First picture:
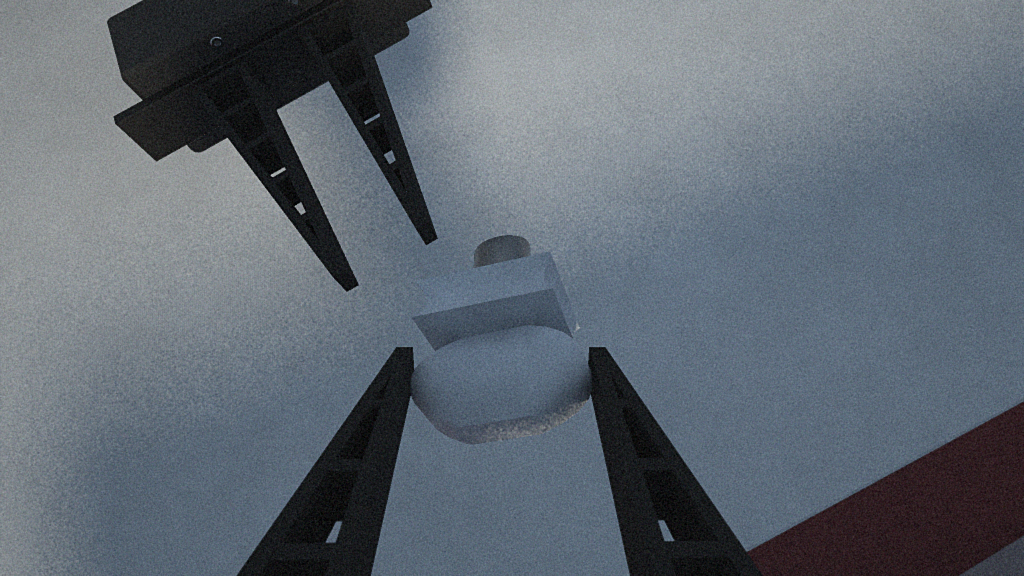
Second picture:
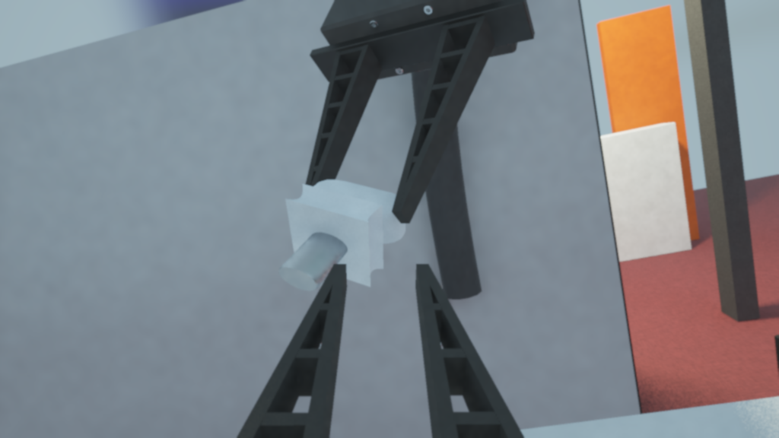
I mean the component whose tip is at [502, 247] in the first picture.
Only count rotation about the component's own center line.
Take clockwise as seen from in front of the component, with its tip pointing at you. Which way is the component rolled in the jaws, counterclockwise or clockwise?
clockwise

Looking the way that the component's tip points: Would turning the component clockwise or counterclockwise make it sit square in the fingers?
clockwise

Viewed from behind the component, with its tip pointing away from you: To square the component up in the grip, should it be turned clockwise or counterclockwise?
clockwise

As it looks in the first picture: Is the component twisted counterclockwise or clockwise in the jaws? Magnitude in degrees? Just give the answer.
18 deg counterclockwise
